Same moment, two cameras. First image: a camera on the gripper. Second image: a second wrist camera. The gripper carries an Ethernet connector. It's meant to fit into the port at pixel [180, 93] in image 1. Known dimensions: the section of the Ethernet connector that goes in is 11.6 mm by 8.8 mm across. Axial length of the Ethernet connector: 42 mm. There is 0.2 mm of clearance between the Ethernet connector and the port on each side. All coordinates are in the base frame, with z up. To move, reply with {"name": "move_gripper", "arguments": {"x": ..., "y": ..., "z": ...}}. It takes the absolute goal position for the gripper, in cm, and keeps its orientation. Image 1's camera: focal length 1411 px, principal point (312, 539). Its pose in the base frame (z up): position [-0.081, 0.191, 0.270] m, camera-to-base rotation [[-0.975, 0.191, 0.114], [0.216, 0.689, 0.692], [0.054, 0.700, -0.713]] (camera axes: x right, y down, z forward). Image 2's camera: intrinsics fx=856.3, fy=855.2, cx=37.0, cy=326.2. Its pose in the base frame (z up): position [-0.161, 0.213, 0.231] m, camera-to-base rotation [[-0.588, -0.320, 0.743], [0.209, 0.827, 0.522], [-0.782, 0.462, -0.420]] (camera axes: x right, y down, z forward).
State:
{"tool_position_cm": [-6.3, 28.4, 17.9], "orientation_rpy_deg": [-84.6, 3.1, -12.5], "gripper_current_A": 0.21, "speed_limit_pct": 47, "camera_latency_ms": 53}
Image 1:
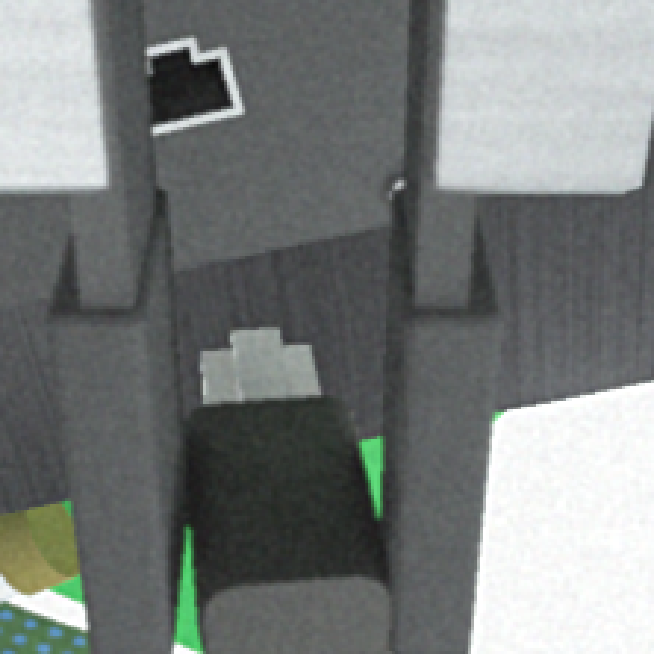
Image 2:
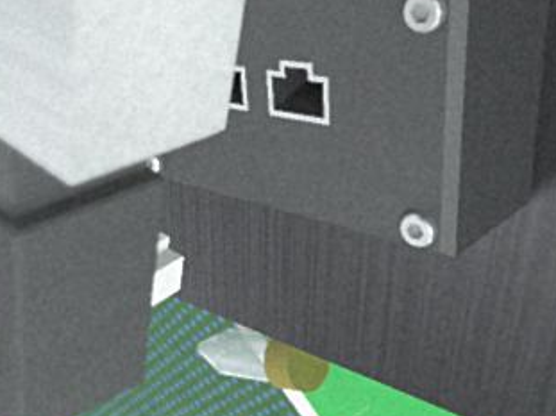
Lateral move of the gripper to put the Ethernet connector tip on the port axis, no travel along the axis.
{"name": "move_gripper", "arguments": {"x": -5.7, "y": 27.3, "z": 17.9}}
